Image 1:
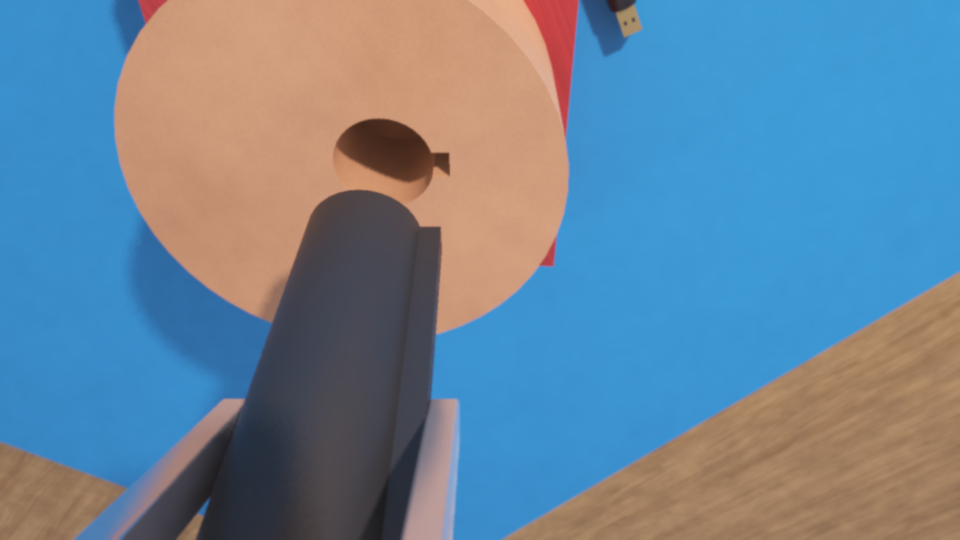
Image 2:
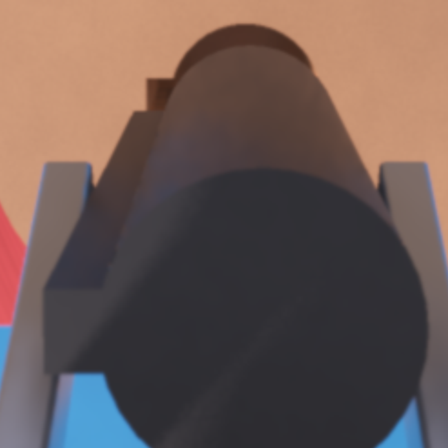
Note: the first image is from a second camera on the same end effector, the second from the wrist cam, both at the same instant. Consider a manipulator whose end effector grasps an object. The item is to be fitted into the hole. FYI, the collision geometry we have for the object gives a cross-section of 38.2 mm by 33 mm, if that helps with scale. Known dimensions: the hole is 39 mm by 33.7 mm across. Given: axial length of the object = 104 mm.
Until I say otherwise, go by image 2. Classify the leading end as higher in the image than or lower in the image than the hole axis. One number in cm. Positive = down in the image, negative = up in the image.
0.00
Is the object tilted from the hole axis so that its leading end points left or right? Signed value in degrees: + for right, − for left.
1
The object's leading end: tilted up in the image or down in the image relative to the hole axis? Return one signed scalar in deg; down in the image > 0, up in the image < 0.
0
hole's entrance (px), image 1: (383, 164)
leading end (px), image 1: (365, 238)
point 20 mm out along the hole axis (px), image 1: (375, 197)
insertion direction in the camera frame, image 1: [0.01, -0.64, 0.77]
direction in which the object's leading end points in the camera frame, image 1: [0.00, -0.63, 0.77]
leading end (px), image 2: (250, 132)
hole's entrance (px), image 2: (245, 98)
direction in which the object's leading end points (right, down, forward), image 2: [0.00, -0.07, 1.00]
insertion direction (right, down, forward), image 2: [-0.01, -0.06, 1.00]
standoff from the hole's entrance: 4.13 cm
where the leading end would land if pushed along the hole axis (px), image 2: (245, 98)
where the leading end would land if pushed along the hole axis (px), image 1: (383, 164)
